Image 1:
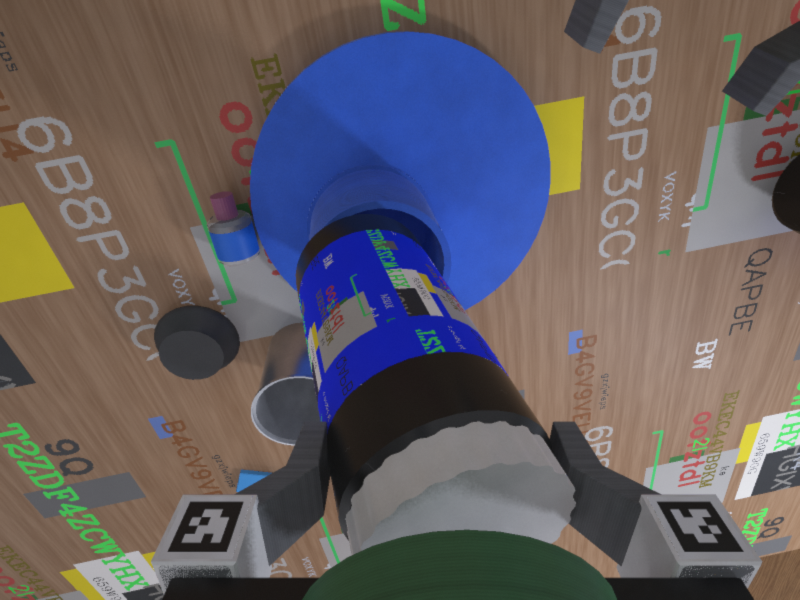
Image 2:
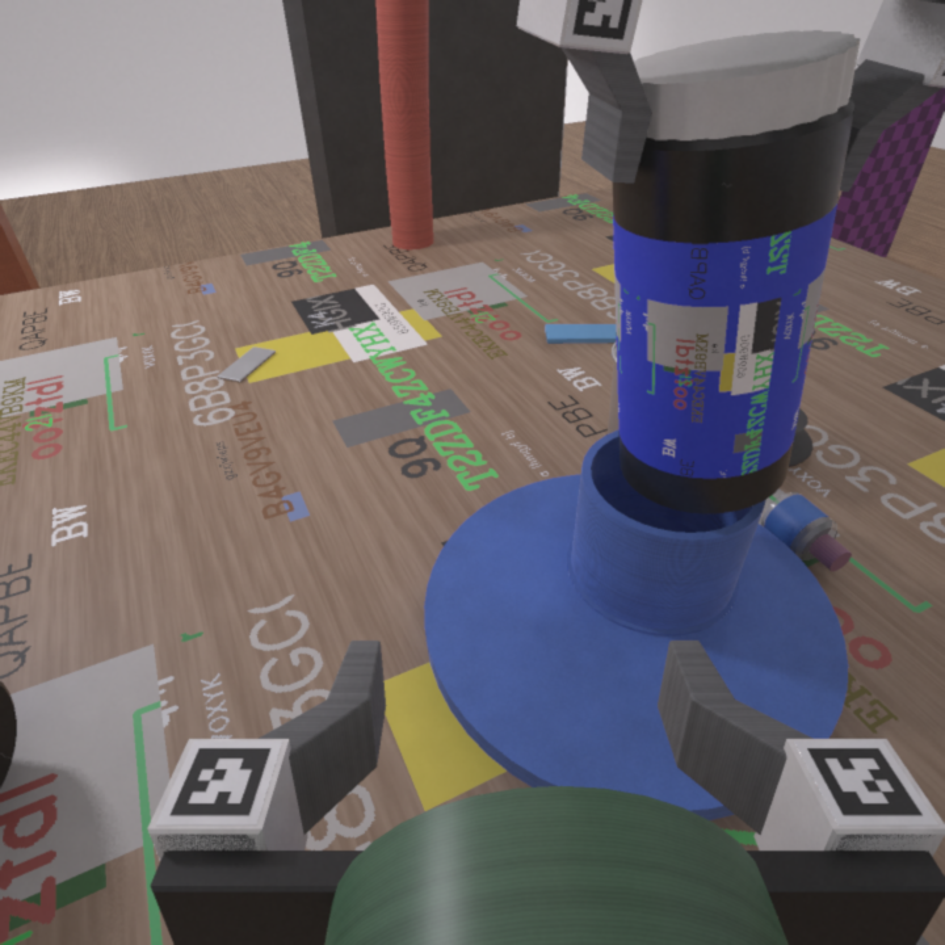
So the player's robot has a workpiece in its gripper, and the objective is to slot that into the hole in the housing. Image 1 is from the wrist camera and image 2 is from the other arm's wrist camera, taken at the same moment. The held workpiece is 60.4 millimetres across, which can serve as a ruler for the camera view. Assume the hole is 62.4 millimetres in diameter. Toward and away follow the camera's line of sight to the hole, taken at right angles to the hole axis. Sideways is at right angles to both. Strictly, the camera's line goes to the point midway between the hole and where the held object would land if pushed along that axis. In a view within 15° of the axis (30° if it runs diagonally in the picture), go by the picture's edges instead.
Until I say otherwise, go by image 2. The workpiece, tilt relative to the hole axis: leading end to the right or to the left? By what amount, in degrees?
Right, 8 degrees
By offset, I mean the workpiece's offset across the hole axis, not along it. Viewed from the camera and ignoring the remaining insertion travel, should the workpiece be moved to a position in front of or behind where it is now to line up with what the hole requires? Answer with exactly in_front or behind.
in_front
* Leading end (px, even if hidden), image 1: [361, 272]
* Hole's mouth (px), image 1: [380, 270]
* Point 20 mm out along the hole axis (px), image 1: [385, 290]
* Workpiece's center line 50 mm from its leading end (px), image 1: [387, 336]
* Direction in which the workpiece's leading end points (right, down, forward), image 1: [-0.26, -0.54, 0.80]
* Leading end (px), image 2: [700, 463]
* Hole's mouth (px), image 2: [671, 476]
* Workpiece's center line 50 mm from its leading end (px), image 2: [709, 347]
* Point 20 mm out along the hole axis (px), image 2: [681, 434]
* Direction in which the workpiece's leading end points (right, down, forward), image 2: [0.16, 0.76, 0.63]
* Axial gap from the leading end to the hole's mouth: 5.8 mm
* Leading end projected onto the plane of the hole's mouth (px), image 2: [697, 475]
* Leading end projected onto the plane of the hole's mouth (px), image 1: [360, 266]
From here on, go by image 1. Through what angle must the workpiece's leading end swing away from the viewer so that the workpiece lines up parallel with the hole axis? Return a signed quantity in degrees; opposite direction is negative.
4
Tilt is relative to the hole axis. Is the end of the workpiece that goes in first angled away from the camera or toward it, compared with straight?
toward
